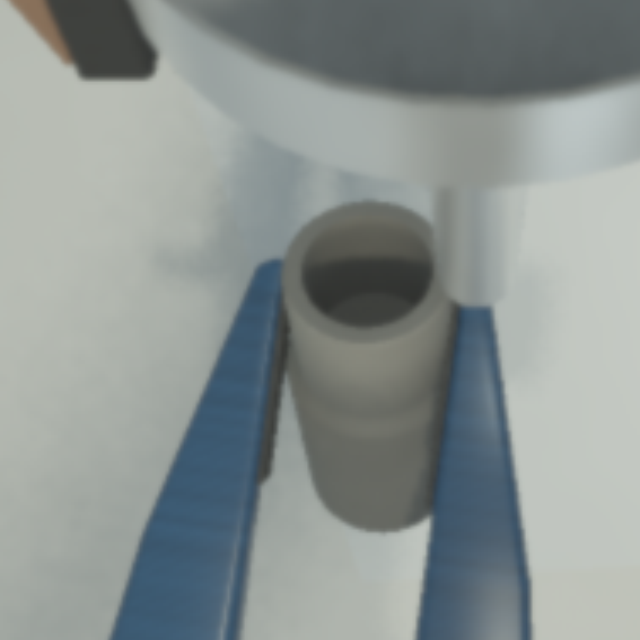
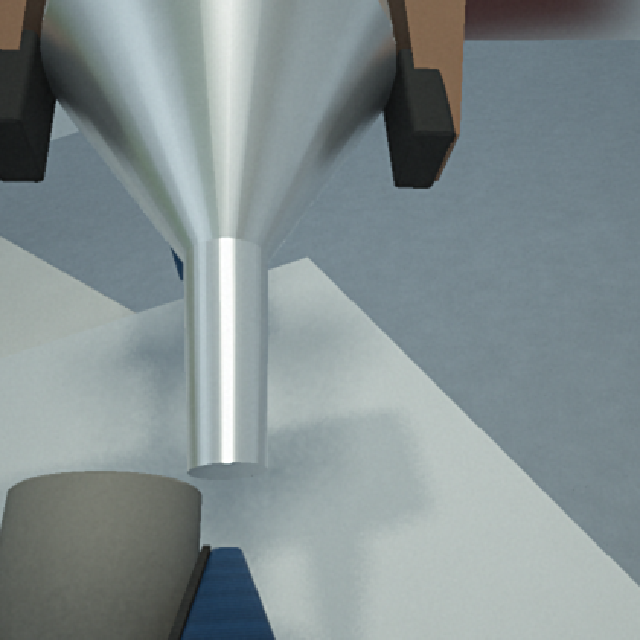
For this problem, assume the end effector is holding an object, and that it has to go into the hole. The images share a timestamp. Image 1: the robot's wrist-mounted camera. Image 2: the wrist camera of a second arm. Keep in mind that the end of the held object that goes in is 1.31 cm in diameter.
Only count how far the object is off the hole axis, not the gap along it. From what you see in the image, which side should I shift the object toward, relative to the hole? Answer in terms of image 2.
The left
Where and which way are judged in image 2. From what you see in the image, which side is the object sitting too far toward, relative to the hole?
The right
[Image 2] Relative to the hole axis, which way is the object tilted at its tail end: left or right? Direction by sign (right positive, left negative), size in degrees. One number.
-2
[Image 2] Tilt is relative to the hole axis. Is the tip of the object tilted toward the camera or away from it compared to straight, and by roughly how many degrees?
Away from the camera, 2°
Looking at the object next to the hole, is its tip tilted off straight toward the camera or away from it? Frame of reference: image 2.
Its tip is tilted off away from the camera.
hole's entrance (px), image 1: [367, 269]
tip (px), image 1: [477, 273]
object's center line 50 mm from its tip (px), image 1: [477, 36]
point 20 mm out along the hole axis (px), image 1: [360, 188]
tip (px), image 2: [227, 471]
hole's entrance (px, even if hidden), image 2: [108, 493]
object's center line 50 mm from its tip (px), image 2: [226, 169]
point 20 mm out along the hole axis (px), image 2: [124, 351]
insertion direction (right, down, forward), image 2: [0.05, 0.86, -0.51]
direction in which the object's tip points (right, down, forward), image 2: [0.08, 0.88, -0.47]
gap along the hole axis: 2.2 mm
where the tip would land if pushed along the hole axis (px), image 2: [227, 488]
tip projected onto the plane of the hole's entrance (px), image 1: [476, 281]
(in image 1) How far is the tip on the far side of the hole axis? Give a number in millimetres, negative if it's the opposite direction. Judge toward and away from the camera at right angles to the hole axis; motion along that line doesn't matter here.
-2.2
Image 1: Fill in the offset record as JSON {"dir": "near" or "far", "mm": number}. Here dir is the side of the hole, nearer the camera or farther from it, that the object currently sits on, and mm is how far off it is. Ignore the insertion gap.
{"dir": "near", "mm": 2.2}
